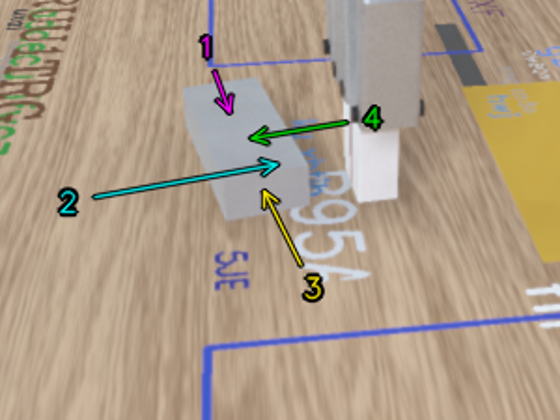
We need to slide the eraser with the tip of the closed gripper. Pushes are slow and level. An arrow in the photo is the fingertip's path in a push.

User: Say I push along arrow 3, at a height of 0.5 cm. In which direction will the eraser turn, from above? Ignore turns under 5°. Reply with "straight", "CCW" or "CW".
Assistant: straight

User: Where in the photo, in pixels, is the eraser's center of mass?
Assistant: (242, 143)

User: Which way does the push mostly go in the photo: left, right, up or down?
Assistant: up

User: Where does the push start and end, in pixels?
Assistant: From (301, 265) to (264, 191)
